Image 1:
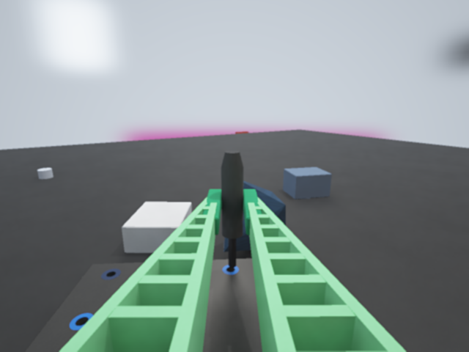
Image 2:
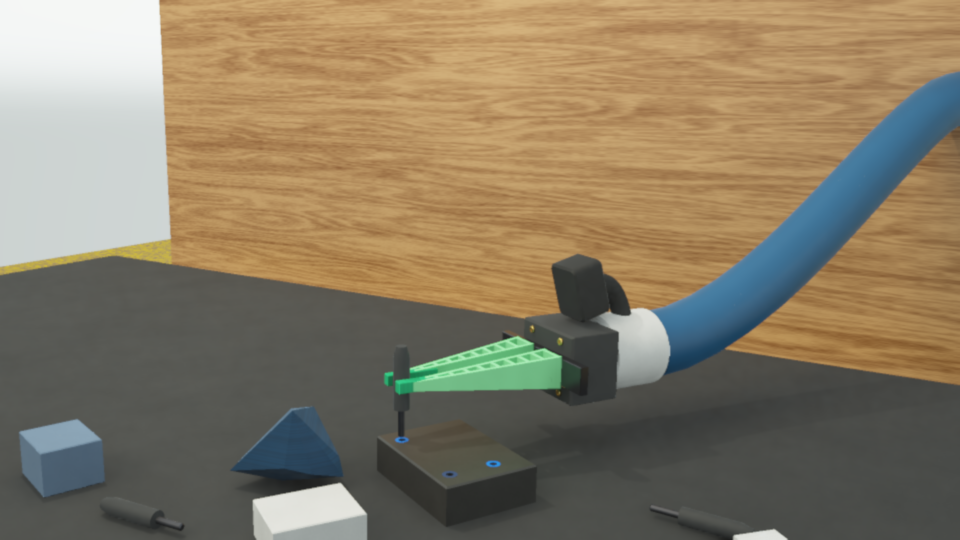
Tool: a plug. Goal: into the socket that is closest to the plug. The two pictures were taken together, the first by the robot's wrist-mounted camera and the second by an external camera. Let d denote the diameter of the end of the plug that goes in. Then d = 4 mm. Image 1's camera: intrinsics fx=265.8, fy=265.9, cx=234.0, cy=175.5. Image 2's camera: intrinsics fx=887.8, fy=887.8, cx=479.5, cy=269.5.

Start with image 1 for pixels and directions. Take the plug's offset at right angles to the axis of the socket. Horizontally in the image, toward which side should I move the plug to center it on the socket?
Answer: The left.
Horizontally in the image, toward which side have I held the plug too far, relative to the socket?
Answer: The right.
